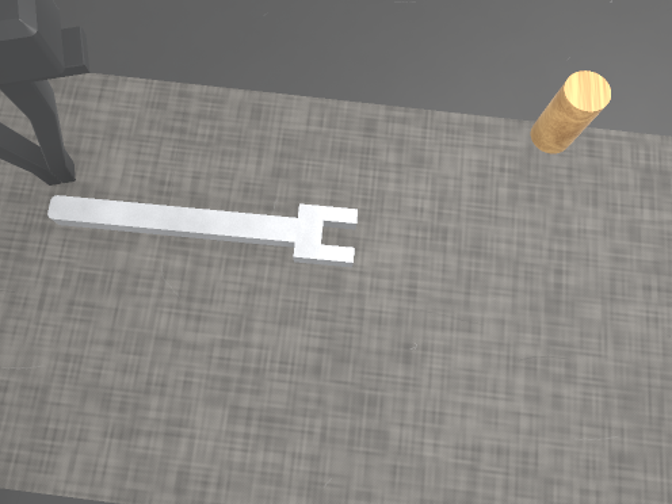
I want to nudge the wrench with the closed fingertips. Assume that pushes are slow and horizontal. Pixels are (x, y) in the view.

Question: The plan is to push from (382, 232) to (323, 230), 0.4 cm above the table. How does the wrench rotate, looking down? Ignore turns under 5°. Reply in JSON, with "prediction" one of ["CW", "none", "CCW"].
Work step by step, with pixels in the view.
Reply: In the view, it goes mostly left.
The center of mass is at (217, 225).
The push's line passes through the center of mass.
Pushing left, through the center of mass, slides it with almost no turn.
Answer: {"prediction": "none"}
